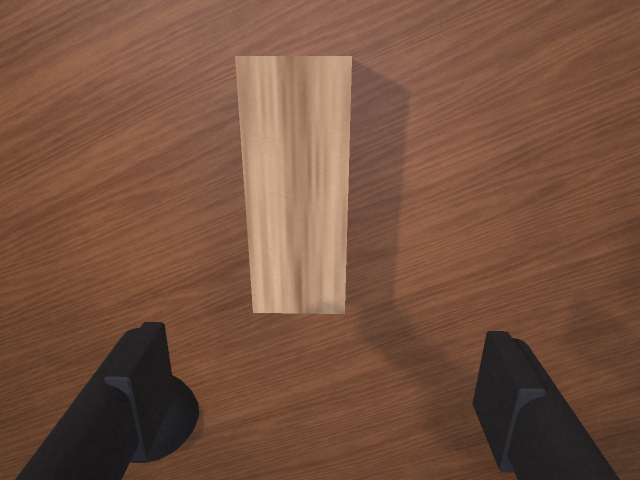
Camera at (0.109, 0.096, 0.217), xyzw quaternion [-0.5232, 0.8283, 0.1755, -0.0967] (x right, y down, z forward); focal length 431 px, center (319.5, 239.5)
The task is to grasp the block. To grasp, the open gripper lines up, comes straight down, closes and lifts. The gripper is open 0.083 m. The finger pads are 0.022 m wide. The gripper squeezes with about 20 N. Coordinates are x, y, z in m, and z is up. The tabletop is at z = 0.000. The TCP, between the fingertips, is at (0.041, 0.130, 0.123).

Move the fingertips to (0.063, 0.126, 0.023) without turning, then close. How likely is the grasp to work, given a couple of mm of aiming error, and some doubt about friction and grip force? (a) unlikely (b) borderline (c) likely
c

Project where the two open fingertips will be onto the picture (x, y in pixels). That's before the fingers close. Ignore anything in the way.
(224, 182) and (403, 186)
